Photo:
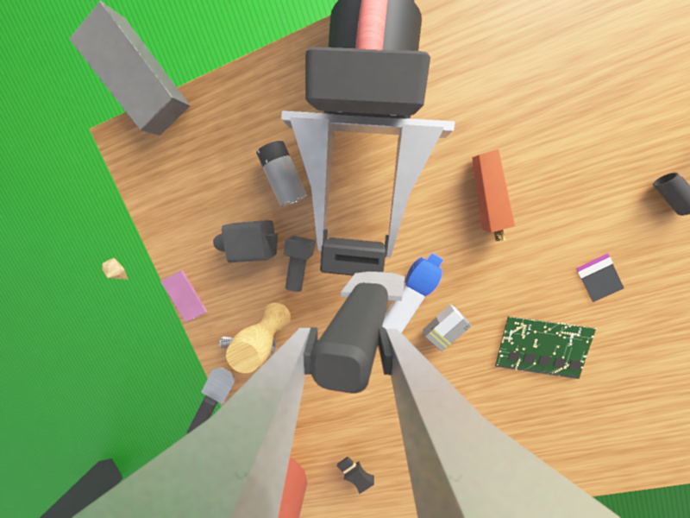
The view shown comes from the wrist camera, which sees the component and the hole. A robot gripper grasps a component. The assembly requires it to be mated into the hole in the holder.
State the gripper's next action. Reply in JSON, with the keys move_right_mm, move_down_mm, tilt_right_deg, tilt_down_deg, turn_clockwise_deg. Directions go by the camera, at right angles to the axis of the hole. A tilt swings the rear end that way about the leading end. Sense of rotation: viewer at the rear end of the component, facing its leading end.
{"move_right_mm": -15.4, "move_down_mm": -3.2, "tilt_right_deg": 8, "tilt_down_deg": 1, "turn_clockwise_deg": 5}
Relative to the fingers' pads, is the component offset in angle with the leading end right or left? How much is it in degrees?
right, 13 deg
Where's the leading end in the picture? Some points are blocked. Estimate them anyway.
[381, 273]
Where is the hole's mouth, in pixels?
[356, 259]
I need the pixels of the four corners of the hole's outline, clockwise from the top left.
[335, 254], [379, 258], [378, 264], [334, 260]
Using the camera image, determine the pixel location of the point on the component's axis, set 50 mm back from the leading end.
[368, 302]
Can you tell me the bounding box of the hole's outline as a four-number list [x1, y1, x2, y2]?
[334, 254, 379, 264]
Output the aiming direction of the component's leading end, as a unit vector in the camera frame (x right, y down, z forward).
[0.23, -0.20, 0.95]
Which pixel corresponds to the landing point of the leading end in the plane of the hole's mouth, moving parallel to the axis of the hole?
[379, 264]
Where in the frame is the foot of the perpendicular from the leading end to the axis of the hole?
[355, 267]
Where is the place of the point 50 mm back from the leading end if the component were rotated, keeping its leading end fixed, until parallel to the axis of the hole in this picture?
[384, 305]
